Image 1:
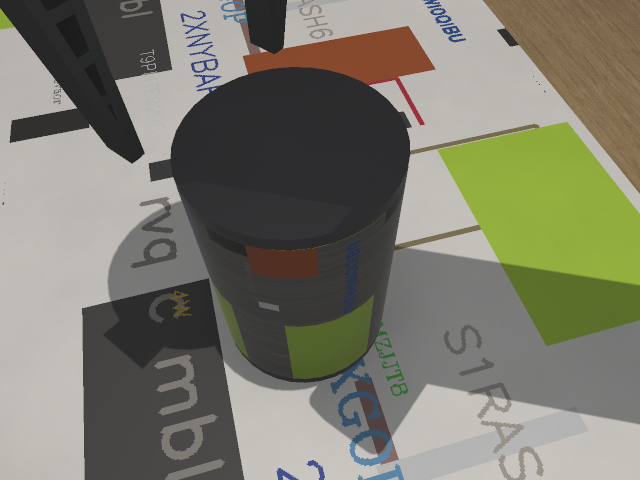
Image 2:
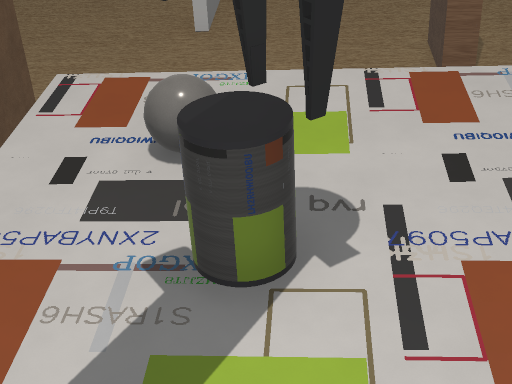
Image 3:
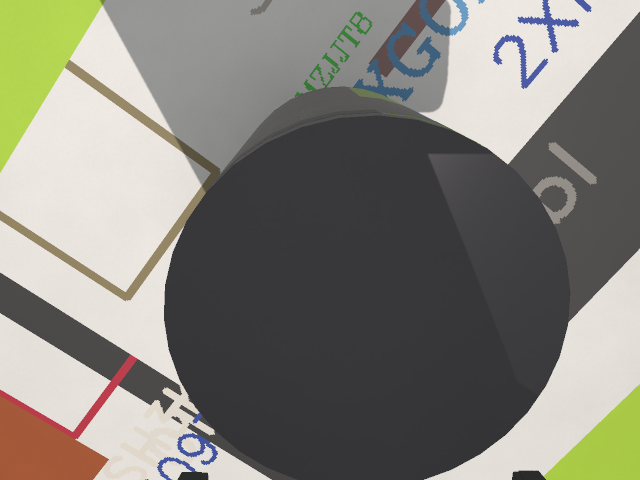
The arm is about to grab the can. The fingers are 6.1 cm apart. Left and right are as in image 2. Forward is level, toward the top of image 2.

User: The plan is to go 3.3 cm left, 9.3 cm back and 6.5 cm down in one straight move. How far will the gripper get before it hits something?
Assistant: About 1.0 cm
